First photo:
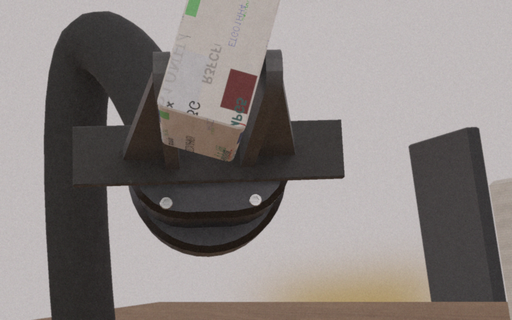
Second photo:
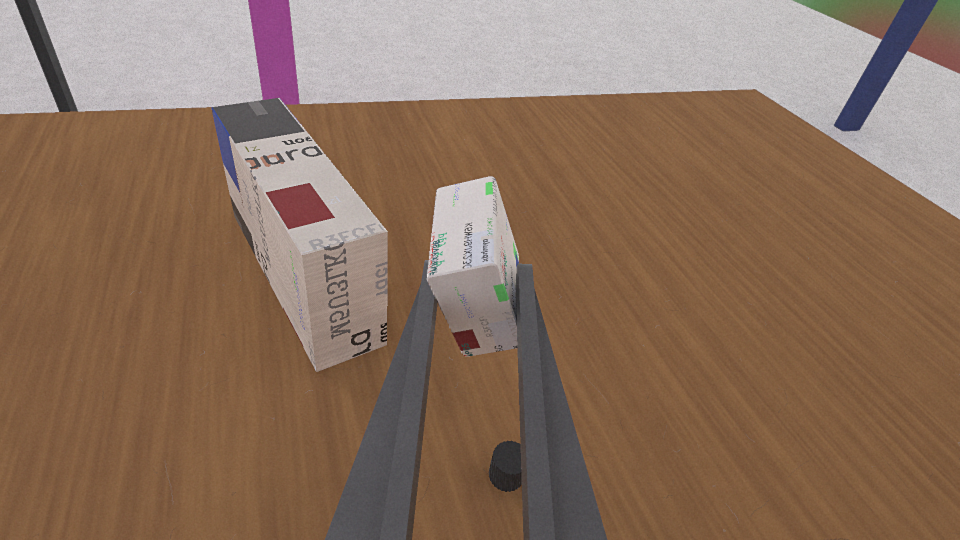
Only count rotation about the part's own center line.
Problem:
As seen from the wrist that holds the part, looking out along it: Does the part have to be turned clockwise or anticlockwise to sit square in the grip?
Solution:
clockwise
